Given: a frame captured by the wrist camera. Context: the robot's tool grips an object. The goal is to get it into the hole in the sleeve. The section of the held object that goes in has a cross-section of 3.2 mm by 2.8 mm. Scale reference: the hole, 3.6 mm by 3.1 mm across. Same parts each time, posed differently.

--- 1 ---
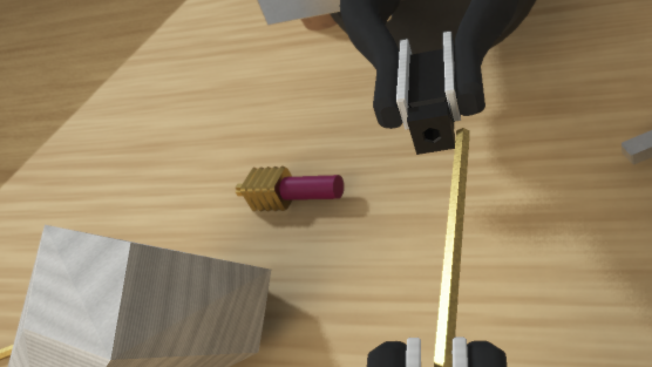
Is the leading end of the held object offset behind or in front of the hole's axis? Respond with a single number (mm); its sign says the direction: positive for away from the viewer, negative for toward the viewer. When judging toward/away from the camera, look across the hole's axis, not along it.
-1
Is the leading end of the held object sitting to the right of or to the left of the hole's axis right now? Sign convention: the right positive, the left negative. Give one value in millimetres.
7
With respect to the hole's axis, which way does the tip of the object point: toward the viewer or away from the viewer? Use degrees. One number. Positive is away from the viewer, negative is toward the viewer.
-3
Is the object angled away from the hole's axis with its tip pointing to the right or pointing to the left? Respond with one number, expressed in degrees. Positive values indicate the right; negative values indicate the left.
6
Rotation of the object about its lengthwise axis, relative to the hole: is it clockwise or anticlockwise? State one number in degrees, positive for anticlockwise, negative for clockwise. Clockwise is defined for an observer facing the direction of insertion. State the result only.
-12
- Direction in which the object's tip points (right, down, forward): [0.09, -0.67, 0.74]

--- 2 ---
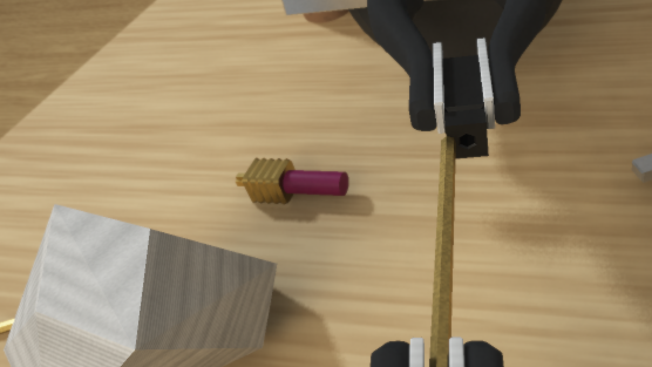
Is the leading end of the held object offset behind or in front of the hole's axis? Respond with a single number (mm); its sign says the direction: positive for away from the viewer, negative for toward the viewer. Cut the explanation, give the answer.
-1
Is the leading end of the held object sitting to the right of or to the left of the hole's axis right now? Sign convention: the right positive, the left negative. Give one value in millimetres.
-4
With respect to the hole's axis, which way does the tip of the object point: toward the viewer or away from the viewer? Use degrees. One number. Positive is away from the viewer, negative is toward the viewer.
0
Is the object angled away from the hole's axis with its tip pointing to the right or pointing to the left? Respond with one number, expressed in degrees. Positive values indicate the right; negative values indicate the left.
3
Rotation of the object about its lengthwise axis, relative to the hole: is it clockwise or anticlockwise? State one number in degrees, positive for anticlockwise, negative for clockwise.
11
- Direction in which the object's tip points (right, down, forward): [0.05, -0.63, 0.77]

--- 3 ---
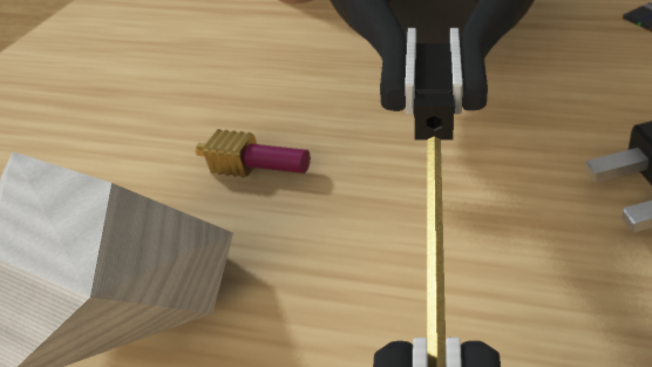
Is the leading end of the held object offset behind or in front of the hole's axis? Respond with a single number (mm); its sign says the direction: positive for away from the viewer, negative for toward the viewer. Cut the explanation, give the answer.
0
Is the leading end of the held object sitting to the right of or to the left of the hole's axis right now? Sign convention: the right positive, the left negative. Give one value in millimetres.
0
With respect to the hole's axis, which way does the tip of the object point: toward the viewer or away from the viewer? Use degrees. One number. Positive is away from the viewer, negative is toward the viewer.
0
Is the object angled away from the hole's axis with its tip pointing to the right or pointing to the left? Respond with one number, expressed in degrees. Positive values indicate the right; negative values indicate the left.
0
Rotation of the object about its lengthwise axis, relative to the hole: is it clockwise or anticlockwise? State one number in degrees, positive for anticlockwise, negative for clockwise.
0
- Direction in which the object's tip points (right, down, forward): [0.00, -0.63, 0.78]

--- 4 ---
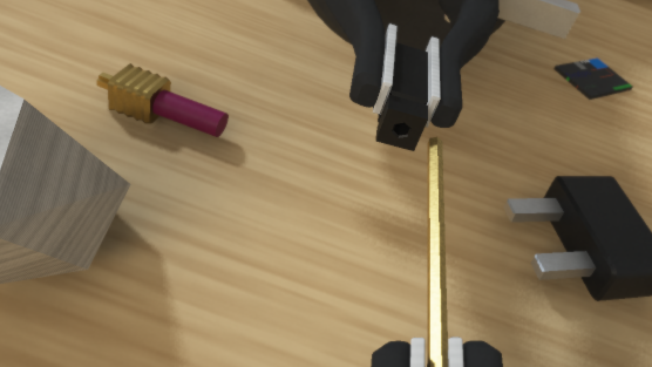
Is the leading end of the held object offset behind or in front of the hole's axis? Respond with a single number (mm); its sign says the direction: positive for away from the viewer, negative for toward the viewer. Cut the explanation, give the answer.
3
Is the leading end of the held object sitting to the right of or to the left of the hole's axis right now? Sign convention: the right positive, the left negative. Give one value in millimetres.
7
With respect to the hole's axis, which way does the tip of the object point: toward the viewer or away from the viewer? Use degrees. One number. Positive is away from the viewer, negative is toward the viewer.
0
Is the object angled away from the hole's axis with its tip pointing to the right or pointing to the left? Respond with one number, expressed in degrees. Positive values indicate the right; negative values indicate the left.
0
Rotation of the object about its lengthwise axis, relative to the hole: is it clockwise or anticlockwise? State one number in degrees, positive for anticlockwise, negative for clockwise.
2
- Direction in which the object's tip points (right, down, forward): [0.00, -0.63, 0.78]

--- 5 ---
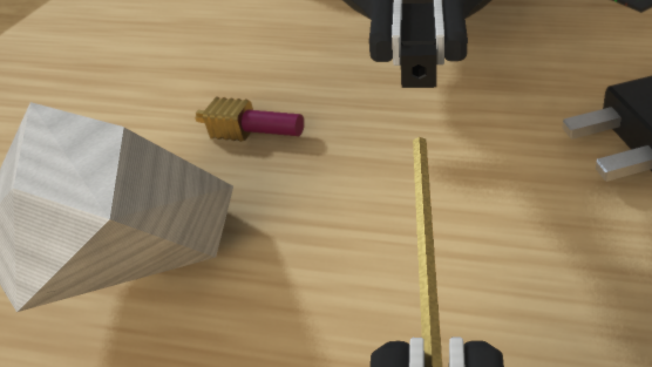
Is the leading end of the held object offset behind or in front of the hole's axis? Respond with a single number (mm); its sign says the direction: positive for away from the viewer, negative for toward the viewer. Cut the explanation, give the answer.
2
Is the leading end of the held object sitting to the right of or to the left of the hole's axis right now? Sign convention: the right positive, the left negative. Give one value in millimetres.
0
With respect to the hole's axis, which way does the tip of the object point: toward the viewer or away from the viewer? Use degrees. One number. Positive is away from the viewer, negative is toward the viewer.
0
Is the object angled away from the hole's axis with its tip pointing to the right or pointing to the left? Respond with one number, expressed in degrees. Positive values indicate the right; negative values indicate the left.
-2
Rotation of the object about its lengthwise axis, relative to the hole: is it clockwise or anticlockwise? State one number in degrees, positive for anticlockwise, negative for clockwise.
5
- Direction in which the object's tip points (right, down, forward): [-0.05, -0.63, 0.77]

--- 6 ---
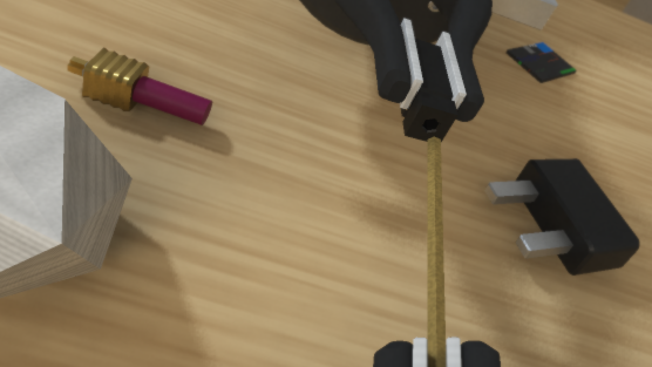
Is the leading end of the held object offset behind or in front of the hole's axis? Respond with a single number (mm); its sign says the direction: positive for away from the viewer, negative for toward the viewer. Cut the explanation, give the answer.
0
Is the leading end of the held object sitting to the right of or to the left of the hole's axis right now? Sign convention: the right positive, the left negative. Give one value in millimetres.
0
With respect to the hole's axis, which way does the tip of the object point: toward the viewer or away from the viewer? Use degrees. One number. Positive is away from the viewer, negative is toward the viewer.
4
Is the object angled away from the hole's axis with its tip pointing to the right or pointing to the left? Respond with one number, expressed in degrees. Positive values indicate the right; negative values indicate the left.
7
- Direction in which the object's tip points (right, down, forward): [0.00, -0.63, 0.78]

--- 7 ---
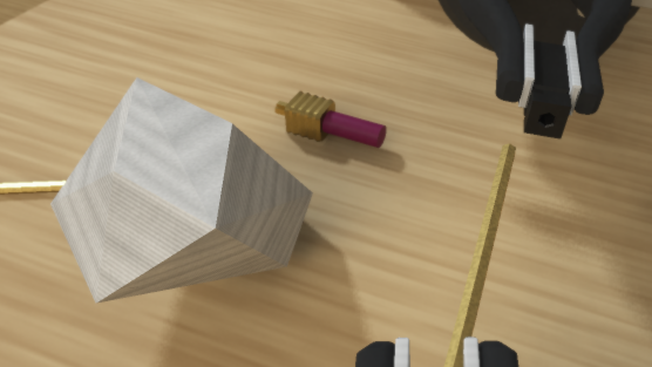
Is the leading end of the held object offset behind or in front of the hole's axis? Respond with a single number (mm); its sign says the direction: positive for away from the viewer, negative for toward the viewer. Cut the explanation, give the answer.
-1
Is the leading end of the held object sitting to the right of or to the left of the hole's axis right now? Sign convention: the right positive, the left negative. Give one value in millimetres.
-8
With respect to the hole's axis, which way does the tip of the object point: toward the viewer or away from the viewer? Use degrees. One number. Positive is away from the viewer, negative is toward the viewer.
1
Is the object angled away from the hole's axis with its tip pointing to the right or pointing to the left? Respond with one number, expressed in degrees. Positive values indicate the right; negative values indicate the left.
8
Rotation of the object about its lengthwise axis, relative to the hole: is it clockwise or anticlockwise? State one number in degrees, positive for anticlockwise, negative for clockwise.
7
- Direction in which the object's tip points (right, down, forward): [0.25, -0.60, 0.76]

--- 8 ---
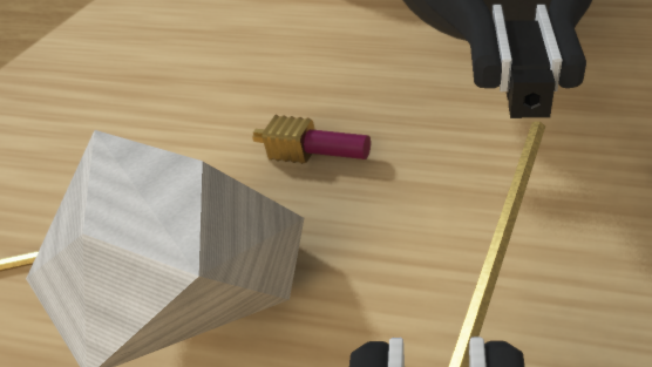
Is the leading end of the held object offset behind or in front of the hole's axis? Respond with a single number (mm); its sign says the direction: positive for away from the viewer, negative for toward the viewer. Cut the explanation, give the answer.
0
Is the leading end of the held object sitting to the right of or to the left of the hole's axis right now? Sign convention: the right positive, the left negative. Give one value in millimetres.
0
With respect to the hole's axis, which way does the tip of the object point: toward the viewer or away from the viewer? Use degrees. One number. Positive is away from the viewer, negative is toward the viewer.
-2
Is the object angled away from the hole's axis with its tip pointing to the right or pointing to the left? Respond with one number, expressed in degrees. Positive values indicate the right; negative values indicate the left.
21
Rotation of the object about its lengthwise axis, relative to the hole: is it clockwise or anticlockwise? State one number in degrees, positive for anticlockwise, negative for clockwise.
-8
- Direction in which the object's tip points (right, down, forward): [0.33, -0.69, 0.64]
